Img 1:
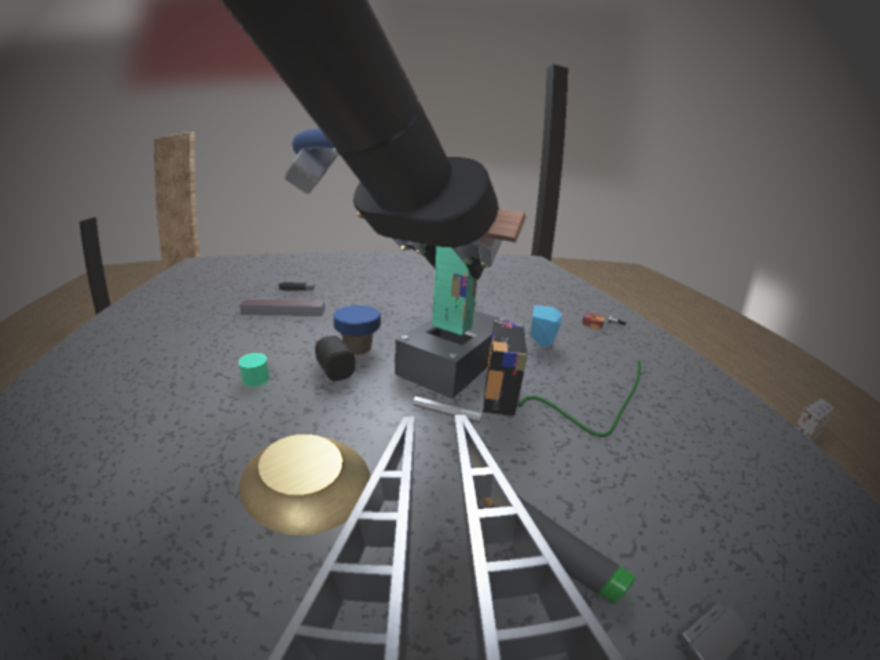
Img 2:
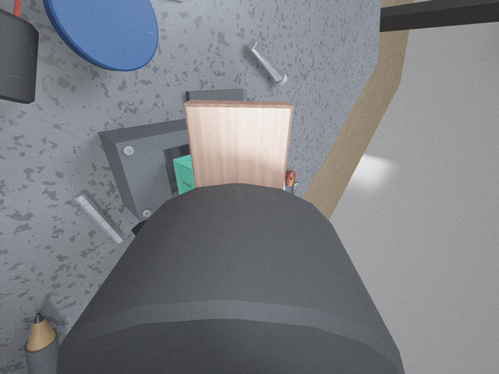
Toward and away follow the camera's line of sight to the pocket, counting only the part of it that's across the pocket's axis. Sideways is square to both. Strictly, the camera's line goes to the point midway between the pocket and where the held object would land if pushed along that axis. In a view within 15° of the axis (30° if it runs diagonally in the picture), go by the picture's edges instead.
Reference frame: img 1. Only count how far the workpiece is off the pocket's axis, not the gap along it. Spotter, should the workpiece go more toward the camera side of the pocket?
No
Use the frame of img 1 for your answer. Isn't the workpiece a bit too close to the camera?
Yes
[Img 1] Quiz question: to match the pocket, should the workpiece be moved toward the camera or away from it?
Away from it
